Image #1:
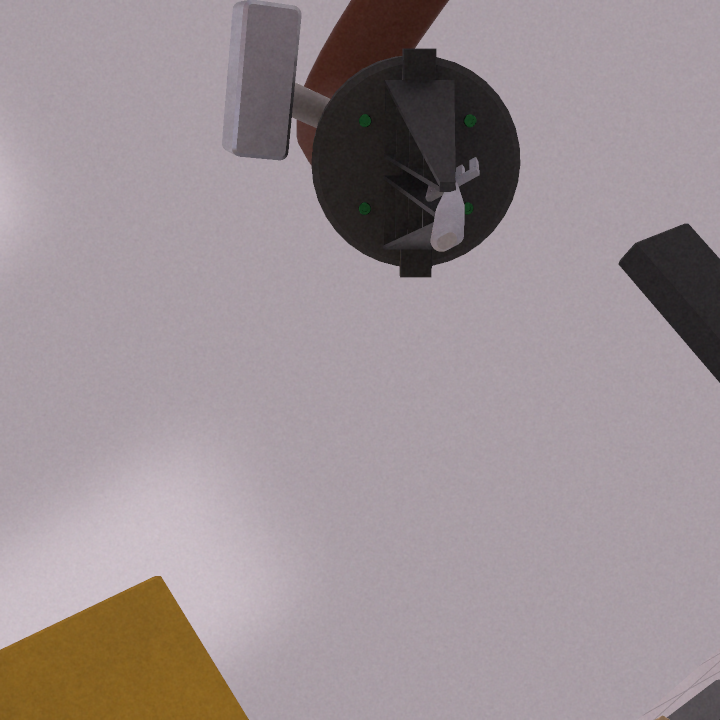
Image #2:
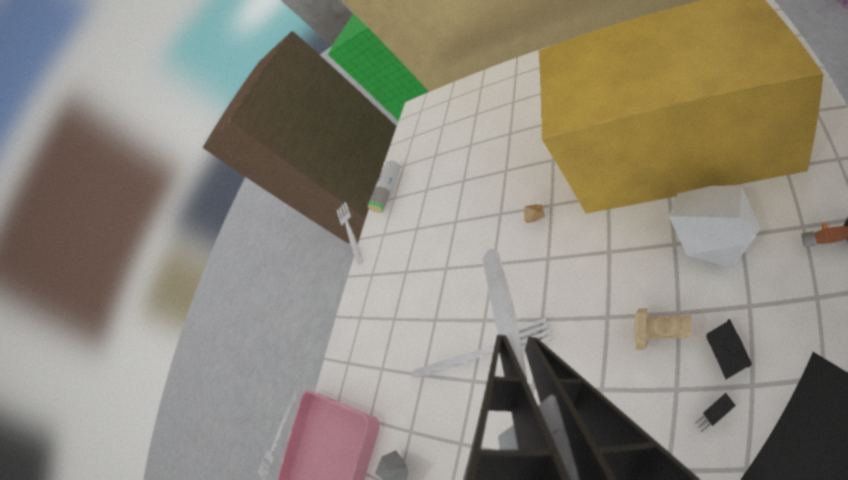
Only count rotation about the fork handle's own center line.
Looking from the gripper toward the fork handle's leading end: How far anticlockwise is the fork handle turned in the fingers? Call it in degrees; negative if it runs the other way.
-29.7
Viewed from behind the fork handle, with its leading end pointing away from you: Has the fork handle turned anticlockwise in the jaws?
No
